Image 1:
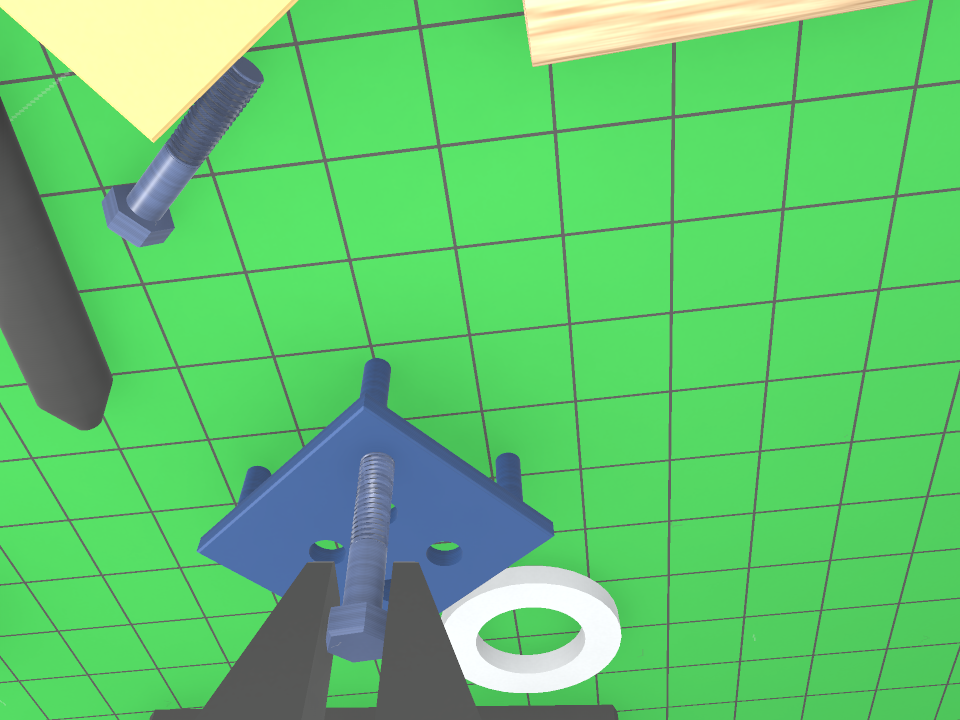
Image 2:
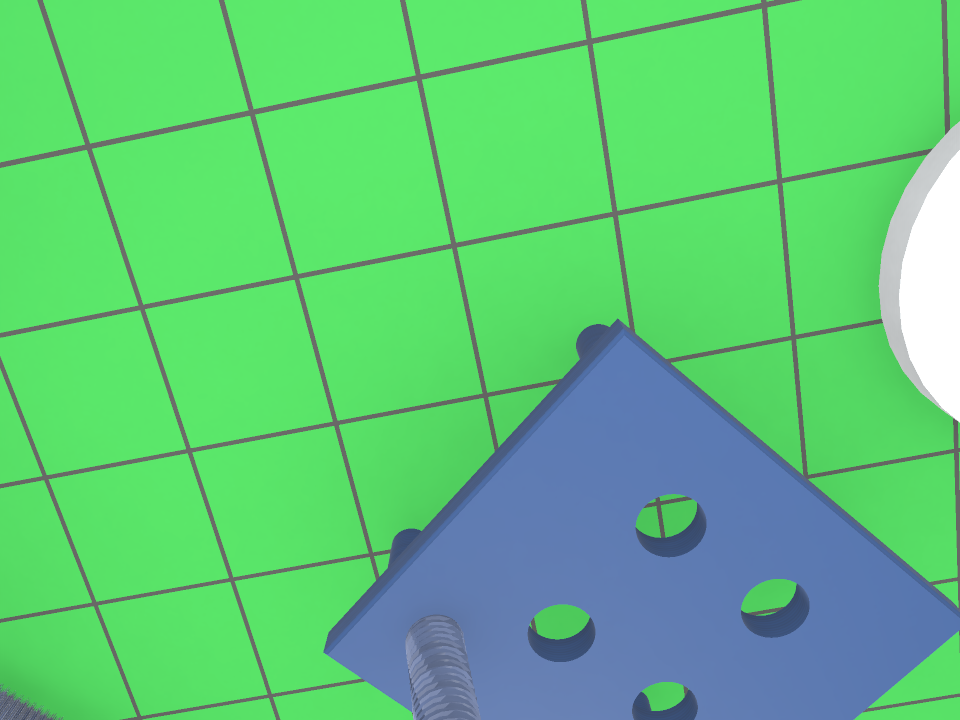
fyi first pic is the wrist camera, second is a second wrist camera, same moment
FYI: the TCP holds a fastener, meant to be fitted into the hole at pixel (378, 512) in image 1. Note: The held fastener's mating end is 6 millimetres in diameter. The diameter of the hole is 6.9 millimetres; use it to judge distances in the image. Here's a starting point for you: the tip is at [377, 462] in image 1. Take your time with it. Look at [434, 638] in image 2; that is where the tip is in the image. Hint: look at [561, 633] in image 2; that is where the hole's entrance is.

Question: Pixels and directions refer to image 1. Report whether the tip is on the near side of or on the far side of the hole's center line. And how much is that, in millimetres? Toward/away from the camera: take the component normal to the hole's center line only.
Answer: 12.9 mm to the near side
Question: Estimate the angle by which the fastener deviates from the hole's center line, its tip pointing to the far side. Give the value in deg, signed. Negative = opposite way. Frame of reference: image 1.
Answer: -8
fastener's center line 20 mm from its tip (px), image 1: [366, 565]
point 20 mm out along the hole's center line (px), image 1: [368, 605]
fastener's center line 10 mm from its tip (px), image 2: [444, 706]
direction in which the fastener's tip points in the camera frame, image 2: [-0.15, -0.31, 0.94]
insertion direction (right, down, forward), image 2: [0.00, -0.31, 0.95]
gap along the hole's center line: 0.5 mm
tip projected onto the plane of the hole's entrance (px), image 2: [434, 634]
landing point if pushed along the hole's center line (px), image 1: [378, 459]
